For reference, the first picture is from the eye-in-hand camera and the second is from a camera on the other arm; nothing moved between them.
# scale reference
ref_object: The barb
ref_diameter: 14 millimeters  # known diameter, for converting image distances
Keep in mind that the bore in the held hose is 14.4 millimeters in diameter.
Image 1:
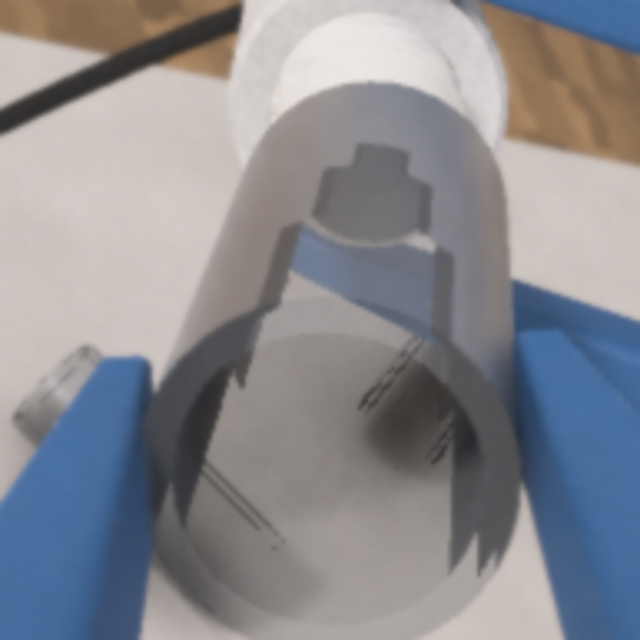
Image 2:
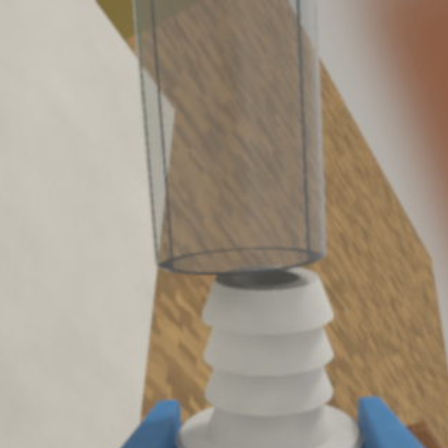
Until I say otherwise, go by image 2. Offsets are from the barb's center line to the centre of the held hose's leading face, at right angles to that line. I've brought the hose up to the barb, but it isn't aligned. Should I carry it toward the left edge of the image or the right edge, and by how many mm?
The right edge, 3 mm

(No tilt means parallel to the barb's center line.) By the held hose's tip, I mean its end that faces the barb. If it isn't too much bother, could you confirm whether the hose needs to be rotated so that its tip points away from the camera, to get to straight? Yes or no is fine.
Yes

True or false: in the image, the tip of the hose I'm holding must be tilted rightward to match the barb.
False

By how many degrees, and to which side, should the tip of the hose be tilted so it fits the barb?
2° to the left

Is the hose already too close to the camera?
Yes
